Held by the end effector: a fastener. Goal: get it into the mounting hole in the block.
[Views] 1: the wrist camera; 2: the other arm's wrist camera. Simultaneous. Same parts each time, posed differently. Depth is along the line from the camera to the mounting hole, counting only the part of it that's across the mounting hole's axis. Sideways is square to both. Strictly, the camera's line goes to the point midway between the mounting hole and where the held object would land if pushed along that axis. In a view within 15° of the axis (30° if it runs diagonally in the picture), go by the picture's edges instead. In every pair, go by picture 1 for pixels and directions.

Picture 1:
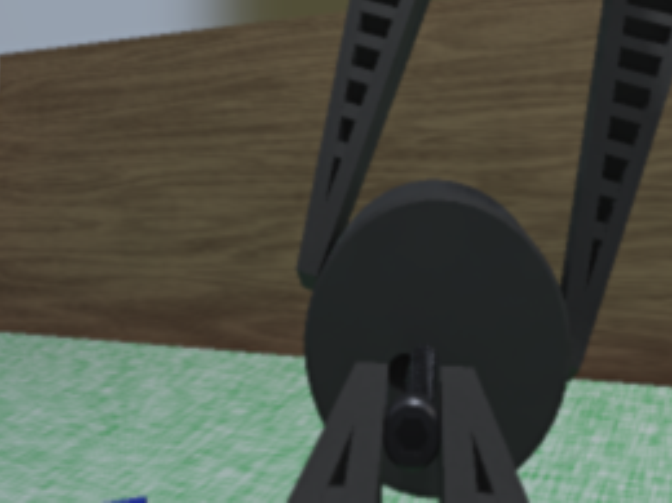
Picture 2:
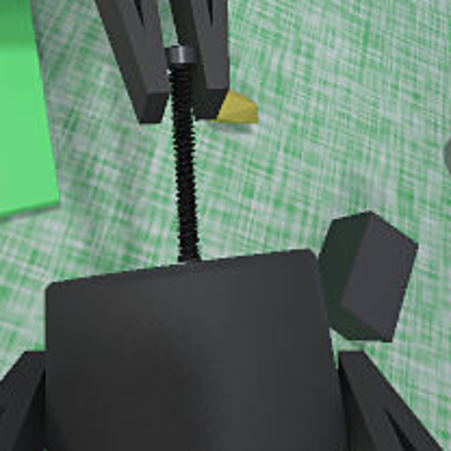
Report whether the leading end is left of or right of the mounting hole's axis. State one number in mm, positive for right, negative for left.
+2.7

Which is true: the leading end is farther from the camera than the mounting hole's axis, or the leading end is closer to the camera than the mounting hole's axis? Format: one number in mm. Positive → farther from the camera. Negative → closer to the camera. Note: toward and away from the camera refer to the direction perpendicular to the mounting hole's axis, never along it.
-1.8

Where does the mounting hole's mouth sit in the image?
[404, 373]

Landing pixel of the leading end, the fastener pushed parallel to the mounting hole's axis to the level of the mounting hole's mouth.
[424, 359]

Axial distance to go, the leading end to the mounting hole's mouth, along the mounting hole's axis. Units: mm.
0.3 mm

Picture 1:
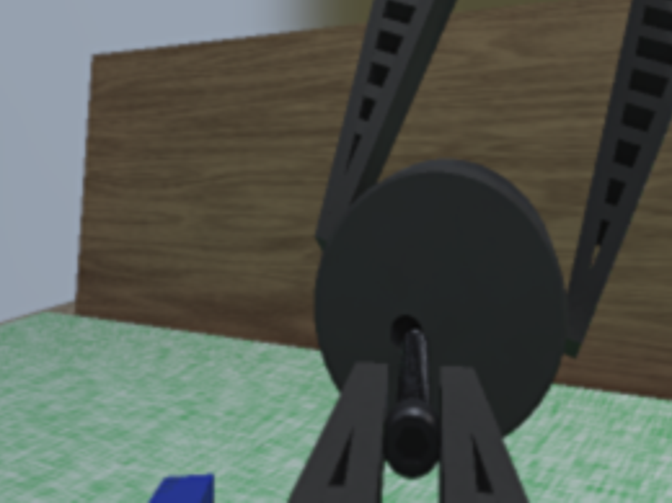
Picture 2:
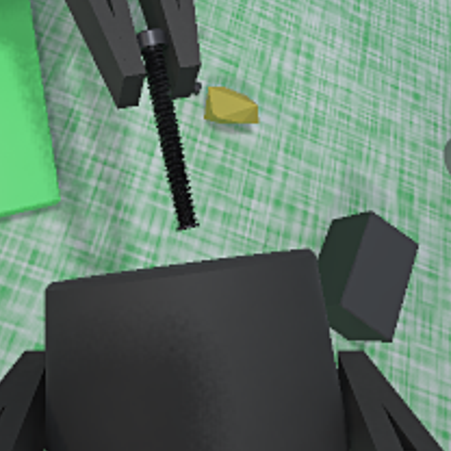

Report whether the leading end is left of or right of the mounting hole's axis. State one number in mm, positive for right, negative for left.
+1.8

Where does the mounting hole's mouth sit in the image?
[406, 333]

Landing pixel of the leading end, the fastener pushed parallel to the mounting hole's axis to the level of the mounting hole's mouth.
[418, 335]

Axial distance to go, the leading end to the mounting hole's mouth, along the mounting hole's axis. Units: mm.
4.8 mm
